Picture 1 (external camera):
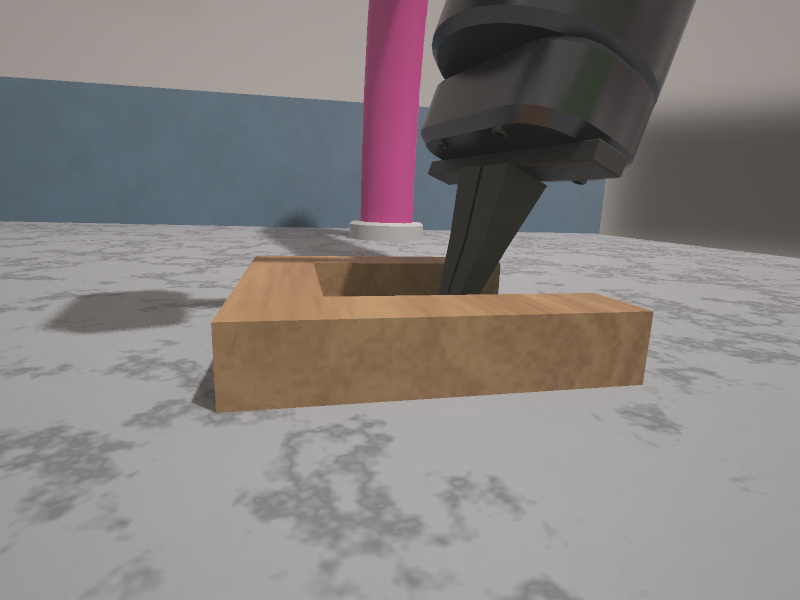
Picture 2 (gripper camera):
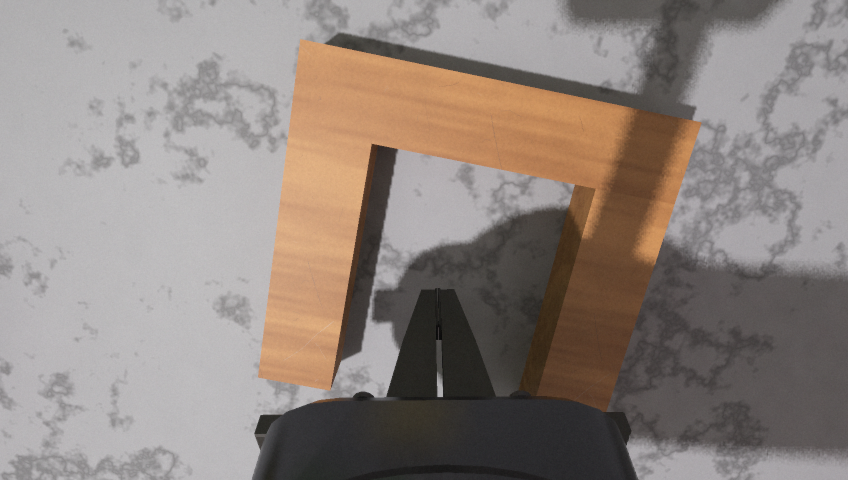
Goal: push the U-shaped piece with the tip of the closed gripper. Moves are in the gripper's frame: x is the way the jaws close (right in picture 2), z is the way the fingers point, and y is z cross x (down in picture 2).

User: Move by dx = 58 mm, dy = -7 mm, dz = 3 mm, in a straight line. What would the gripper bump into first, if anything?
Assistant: The U-shaped piece

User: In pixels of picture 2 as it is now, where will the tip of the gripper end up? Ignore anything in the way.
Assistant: [617, 271]

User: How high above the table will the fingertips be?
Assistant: 8 mm
